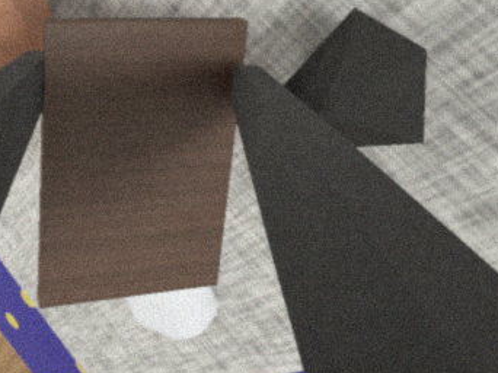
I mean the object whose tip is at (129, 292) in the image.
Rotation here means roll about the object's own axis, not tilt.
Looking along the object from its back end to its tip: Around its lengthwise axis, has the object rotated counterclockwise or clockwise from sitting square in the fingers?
Counterclockwise

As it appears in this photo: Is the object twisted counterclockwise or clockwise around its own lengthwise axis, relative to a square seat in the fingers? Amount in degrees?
Counterclockwise, 18°

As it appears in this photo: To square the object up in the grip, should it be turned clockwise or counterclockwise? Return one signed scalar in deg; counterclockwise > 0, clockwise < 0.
-18

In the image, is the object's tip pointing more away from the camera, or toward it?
Away

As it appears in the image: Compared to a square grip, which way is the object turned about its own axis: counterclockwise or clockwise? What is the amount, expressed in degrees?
Counterclockwise, 18°
